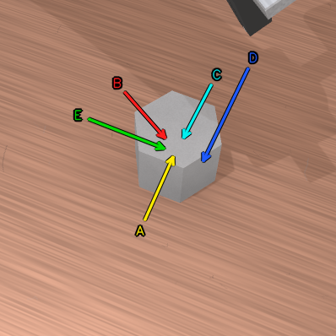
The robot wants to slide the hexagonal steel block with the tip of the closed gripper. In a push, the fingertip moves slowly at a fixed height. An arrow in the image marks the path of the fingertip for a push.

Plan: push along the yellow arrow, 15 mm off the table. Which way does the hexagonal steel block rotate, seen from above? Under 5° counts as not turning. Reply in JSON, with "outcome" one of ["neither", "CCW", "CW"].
{"outcome": "neither"}
